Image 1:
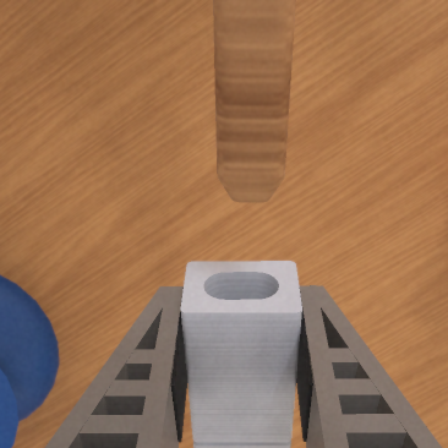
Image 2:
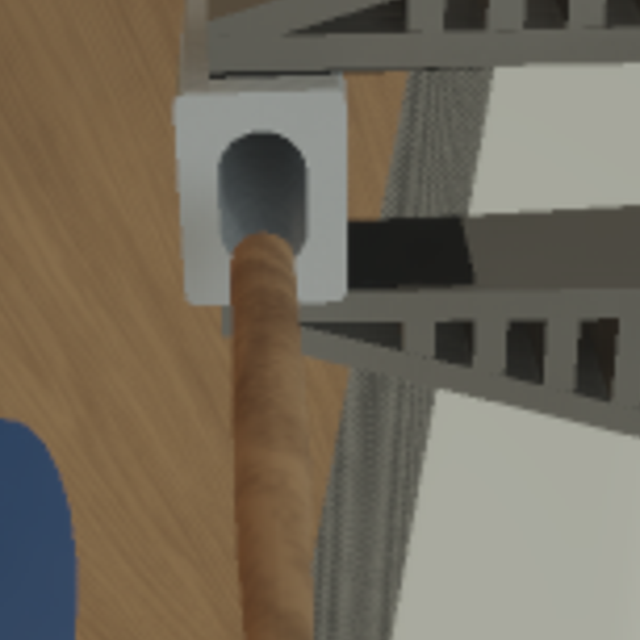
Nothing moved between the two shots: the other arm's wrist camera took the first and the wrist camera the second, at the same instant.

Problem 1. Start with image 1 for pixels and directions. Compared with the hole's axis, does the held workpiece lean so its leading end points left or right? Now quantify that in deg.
Left, 1°
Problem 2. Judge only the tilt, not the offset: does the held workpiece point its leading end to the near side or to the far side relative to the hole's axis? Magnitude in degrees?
Far side, 1°
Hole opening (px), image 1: [241, 285]
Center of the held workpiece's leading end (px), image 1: [250, 197]
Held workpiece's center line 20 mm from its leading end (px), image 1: [253, 71]
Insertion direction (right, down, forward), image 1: [0.01, 0.79, 0.61]
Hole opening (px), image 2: [262, 202]
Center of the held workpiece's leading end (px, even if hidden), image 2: [262, 271]
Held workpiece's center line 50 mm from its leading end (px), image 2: [277, 604]
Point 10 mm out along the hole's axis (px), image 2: [262, 248]
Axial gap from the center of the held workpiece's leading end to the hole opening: 18.0 mm
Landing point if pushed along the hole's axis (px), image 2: [262, 186]
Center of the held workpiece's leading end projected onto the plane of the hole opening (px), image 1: [249, 285]
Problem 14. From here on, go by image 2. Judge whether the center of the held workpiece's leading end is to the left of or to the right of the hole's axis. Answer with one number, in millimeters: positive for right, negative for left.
0.0
